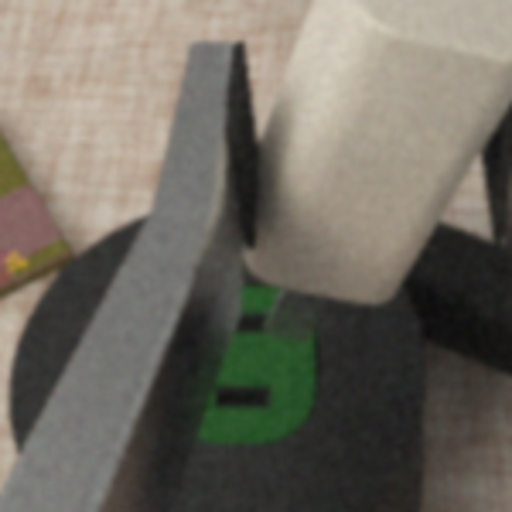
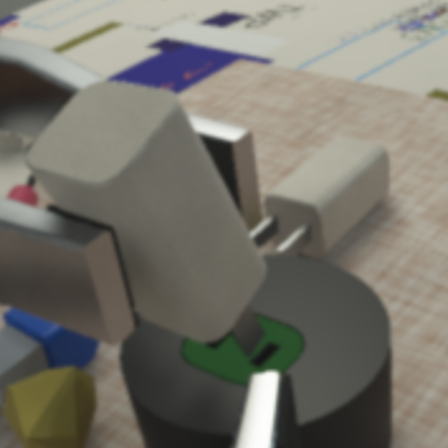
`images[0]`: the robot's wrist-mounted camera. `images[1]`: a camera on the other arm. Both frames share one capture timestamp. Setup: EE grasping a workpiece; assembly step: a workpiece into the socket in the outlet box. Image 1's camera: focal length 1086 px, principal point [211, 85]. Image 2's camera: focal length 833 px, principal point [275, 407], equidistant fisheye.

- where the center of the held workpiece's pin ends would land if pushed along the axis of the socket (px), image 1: [290, 334]
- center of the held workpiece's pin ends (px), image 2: [231, 335]
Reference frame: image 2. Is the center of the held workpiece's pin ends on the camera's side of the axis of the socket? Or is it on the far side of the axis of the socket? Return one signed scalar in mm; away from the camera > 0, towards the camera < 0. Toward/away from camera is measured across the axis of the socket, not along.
-8
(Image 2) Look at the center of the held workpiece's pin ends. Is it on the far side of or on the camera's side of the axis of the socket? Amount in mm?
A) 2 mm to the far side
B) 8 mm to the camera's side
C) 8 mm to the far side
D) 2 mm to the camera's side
B
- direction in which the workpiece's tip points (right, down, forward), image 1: [-0.22, 0.68, 0.70]
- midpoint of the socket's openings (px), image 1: [244, 358]
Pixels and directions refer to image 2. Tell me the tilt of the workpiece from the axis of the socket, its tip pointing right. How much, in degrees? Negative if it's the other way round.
+14
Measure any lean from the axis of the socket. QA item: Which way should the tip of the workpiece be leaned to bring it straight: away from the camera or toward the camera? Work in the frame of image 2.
The tip should be leaned 14° toward the camera.
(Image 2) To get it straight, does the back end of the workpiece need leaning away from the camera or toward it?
Away from the camera
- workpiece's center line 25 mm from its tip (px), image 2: [187, 266]
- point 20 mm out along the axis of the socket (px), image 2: [230, 274]
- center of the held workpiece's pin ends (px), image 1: [285, 297]
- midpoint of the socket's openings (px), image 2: [242, 345]
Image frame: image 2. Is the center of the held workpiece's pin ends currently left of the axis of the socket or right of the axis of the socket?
left
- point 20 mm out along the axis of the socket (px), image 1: [229, 280]
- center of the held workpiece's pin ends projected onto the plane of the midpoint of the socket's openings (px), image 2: [237, 369]
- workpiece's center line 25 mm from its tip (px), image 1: [336, 192]
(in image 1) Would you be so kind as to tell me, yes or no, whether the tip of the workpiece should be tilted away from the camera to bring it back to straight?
No
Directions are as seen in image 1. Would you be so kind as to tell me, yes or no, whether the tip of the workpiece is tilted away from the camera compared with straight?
Yes
